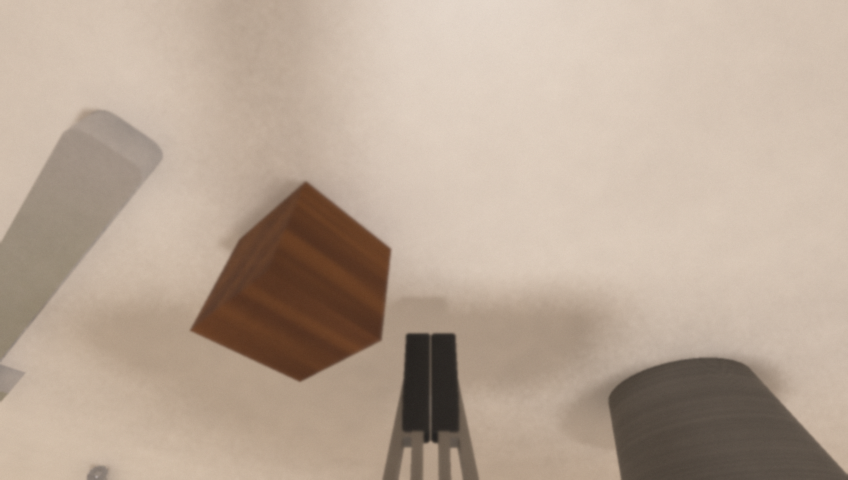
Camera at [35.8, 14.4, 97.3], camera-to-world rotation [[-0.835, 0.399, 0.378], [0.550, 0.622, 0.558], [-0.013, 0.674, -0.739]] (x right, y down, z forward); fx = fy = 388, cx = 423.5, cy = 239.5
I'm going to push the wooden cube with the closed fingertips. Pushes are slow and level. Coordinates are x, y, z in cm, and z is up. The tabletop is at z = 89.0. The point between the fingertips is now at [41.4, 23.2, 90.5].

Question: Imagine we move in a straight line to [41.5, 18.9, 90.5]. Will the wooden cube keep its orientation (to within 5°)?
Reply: No

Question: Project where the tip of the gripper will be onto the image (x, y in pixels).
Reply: [337, 259]

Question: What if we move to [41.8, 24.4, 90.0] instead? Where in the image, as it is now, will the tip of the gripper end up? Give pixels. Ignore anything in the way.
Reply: [440, 346]
